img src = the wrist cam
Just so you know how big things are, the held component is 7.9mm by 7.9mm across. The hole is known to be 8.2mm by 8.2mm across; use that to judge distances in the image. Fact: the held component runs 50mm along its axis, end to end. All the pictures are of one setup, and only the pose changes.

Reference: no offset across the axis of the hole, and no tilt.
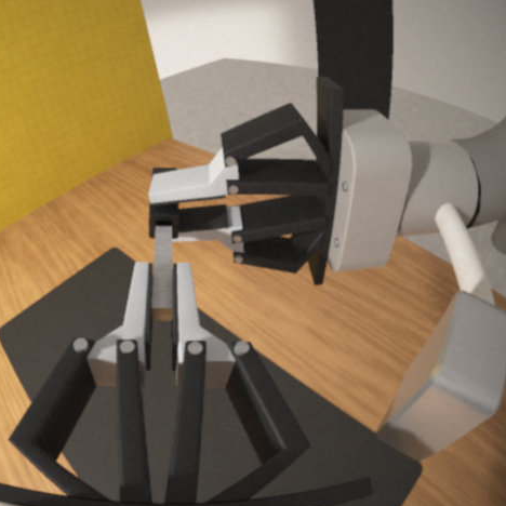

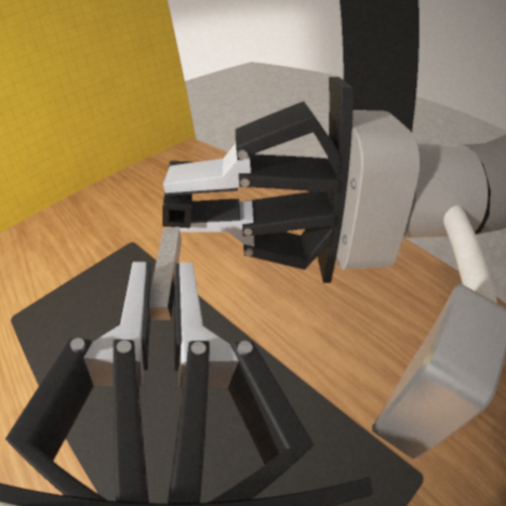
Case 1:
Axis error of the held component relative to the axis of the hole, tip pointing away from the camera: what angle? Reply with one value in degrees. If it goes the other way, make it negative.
1
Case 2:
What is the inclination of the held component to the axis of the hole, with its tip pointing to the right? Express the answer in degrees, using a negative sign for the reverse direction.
2
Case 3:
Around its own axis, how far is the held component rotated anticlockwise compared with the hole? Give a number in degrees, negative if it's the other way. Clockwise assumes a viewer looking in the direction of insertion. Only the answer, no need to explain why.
12
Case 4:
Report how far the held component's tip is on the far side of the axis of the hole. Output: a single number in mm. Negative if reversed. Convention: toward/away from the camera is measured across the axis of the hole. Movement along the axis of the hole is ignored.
1.4
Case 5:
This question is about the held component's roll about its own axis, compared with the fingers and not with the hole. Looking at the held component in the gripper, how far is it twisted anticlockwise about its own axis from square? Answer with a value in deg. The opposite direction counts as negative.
12

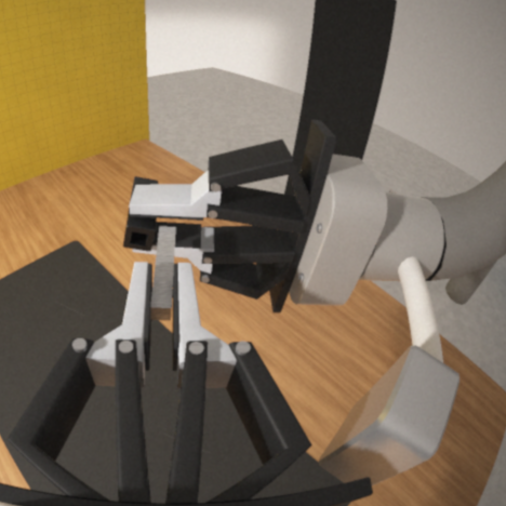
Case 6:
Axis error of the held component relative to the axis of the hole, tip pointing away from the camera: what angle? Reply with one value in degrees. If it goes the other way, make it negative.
0
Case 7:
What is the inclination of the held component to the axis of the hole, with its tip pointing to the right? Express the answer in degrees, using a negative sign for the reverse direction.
3
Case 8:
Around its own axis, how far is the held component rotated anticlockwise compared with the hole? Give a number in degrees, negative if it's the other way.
11
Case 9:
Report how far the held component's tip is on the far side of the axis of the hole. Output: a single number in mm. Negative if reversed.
-6.9
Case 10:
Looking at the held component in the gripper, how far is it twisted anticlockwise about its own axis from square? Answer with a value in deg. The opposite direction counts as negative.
0

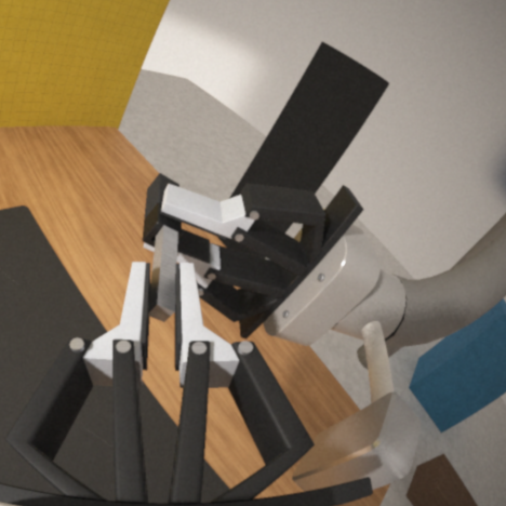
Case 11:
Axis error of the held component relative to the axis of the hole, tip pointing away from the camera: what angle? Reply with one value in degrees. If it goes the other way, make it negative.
2
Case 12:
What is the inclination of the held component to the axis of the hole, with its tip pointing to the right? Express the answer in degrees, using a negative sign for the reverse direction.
2
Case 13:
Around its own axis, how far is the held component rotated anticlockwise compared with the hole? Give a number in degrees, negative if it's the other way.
4
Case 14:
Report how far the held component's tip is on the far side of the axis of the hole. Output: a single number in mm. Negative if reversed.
-3.8
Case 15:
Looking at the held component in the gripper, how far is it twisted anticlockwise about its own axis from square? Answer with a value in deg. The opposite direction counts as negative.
-30

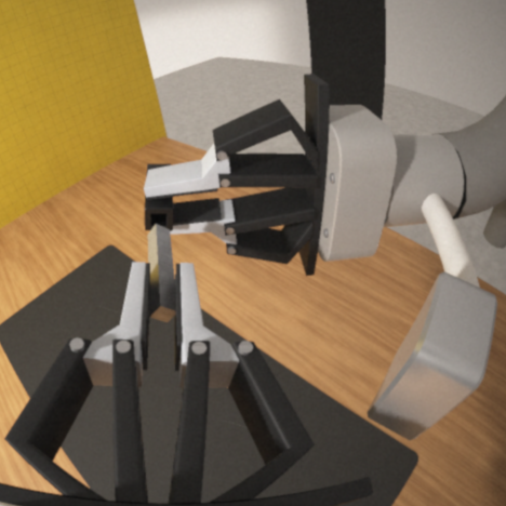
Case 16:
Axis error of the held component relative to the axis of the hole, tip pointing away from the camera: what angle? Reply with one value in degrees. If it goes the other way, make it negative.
0
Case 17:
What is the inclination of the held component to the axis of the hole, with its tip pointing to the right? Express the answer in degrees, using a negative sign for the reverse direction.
-3
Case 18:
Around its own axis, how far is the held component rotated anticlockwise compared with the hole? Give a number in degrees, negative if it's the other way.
-31
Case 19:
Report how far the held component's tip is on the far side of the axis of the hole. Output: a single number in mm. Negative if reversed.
-1.5
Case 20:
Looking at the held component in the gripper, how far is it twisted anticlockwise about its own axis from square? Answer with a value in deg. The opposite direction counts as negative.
-31
